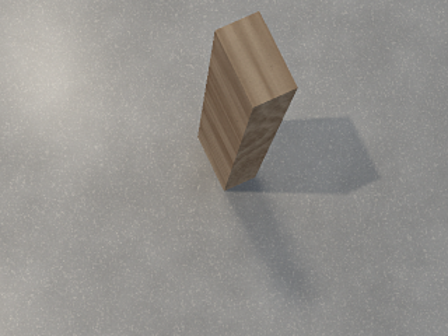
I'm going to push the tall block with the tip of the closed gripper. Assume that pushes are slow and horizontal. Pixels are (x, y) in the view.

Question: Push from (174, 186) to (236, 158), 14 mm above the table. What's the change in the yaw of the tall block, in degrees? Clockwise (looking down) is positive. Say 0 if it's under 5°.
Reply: -42
